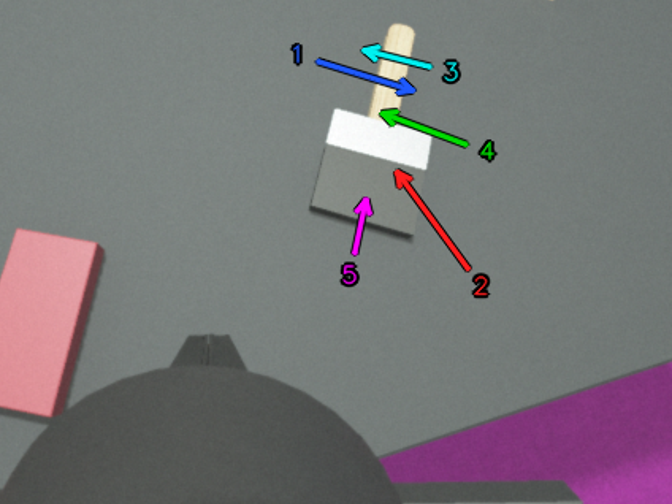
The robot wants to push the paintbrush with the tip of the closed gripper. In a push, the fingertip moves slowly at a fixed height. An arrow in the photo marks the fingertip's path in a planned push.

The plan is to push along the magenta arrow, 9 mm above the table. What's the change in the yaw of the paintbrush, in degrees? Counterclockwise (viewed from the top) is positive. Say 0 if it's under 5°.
0

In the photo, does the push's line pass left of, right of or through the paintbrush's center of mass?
Through it

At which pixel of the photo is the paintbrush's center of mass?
(377, 140)

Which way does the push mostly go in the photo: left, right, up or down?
up

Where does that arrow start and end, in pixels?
From (354, 253) to (366, 199)
